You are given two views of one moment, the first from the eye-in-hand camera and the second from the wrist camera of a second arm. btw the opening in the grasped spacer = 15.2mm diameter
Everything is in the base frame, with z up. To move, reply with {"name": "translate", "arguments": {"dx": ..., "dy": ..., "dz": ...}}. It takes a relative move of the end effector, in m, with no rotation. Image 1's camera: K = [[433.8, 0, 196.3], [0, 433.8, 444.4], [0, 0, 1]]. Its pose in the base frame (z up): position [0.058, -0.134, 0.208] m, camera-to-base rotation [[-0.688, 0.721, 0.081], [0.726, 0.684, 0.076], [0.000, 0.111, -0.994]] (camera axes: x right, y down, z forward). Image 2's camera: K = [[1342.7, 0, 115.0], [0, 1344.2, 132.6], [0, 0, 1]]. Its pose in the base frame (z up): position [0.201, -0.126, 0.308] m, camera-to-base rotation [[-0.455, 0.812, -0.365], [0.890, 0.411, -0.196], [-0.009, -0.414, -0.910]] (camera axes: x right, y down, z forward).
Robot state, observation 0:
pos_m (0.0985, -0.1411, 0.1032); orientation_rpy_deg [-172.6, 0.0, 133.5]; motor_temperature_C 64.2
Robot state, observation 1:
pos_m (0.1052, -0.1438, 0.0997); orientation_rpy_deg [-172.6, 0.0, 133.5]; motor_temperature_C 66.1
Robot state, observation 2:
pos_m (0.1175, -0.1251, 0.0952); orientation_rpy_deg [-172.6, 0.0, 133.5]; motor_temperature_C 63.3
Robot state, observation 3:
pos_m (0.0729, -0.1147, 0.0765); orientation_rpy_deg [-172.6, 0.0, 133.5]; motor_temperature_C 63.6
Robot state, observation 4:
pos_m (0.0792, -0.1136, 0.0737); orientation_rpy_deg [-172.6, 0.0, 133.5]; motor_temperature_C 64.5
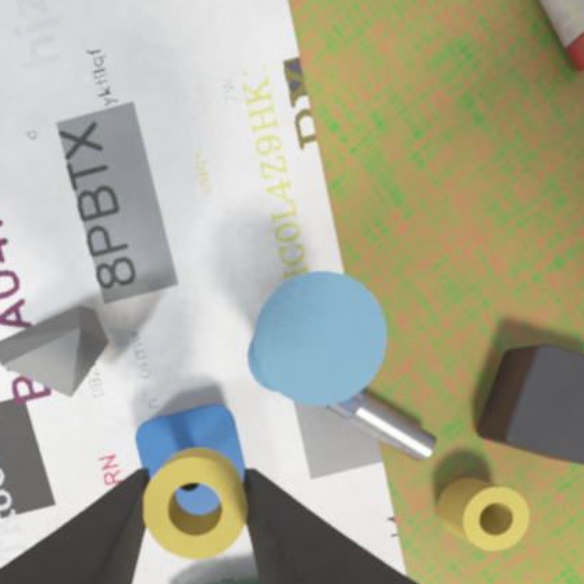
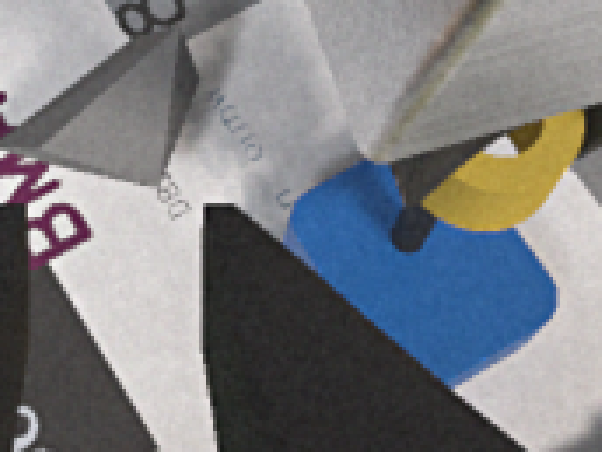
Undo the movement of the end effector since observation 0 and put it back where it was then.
{"name": "translate", "arguments": {"dx": 0.0193, "dy": -0.0275, "dz": 0.0295}}
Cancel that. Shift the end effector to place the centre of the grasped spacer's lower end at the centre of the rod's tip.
{"name": "translate", "arguments": {"dx": -0.0001, "dy": -0.0048, "dz": -0.0029}}
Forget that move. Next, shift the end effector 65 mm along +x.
{"name": "translate", "arguments": {"dx": 0.0650, "dy": 0.0000, "dz": 0.0000}}
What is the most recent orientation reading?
[-172.6, 0.0, 133.5]
